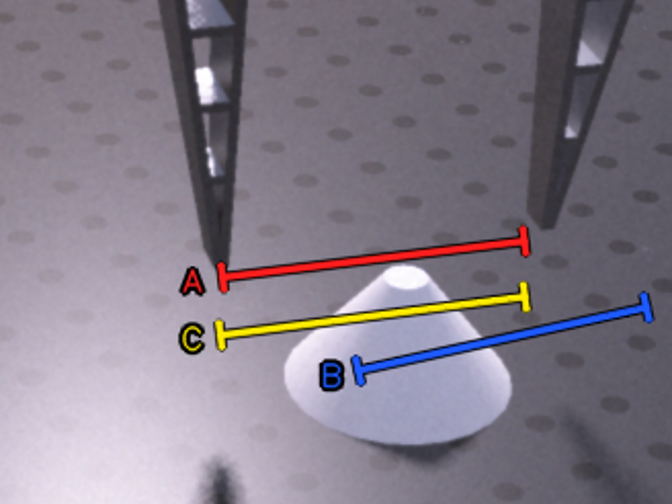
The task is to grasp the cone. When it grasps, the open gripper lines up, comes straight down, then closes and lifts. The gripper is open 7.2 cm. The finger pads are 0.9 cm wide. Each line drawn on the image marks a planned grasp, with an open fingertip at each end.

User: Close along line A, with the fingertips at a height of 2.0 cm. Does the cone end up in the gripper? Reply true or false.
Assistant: false
